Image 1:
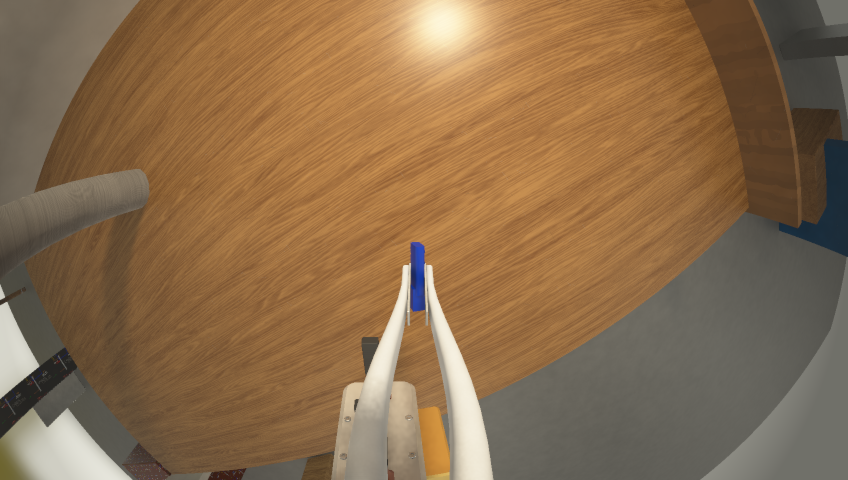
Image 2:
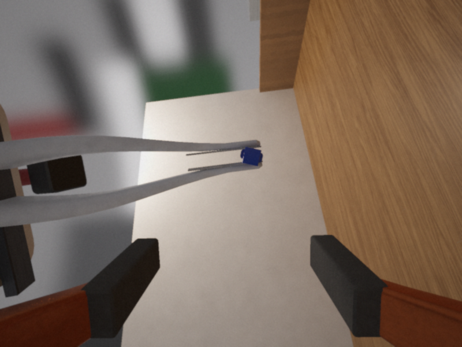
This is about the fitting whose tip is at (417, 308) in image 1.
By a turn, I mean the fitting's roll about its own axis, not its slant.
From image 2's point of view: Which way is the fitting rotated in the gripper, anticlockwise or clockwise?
clockwise

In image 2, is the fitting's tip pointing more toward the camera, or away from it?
toward

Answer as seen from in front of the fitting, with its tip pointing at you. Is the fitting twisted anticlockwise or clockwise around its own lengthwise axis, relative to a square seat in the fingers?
clockwise
